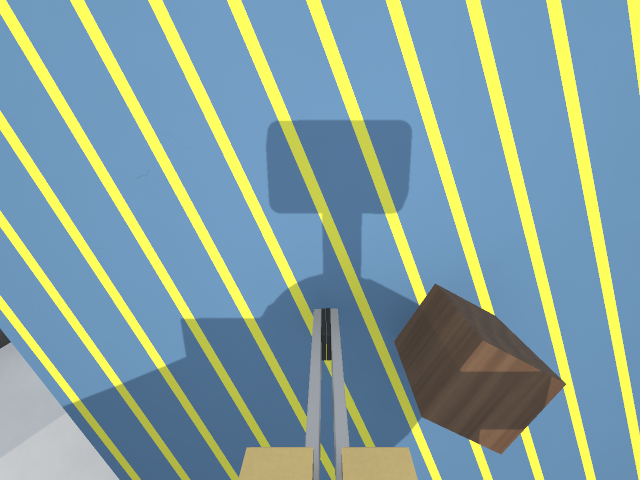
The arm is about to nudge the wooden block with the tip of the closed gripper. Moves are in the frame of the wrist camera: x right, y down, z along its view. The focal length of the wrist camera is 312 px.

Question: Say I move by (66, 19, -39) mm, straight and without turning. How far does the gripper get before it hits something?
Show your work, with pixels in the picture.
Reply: Path of the gripper's tip: (325, 319) to (560, 422)
Height above the table: 5 mm to 47 mm
After 33 mm, a finger hits the wooden block at (431, 404).
Answer: About 33 mm

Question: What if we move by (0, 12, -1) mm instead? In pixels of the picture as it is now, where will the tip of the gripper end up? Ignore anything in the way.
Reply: (326, 349)

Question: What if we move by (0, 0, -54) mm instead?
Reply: (330, 379)
